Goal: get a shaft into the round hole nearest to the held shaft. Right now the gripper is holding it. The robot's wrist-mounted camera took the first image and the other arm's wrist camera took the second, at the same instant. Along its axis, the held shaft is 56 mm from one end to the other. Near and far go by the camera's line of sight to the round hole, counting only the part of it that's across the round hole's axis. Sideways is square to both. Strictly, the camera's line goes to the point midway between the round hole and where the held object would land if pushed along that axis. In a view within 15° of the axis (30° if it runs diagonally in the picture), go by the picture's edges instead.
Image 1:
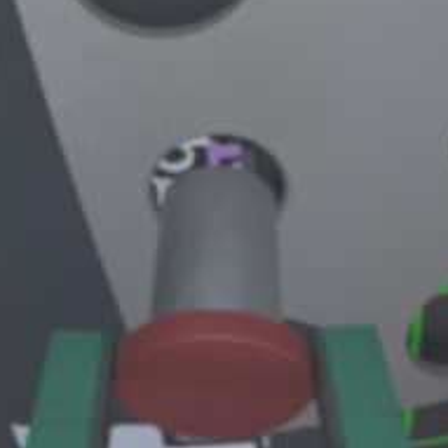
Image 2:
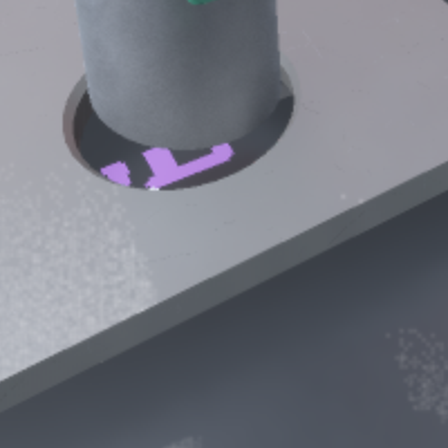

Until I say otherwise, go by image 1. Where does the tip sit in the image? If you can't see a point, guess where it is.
[218, 203]
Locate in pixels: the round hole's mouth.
[218, 195]
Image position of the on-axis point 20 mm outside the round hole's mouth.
[219, 244]
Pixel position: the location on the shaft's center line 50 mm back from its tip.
[214, 371]
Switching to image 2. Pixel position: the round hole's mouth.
[182, 105]
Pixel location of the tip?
[186, 93]
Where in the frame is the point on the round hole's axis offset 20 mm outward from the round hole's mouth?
[150, 5]
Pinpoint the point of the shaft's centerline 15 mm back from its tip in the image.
[178, 16]
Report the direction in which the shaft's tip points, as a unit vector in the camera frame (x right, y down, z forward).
[-0.13, 0.64, 0.76]
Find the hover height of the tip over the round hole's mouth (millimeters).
2.1 mm
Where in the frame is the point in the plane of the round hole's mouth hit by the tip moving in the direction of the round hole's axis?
[189, 102]
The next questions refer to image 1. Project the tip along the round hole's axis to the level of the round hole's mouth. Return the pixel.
[218, 198]
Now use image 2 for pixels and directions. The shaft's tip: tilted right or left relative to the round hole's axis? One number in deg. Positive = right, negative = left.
-9
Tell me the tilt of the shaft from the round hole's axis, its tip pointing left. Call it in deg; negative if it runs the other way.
9
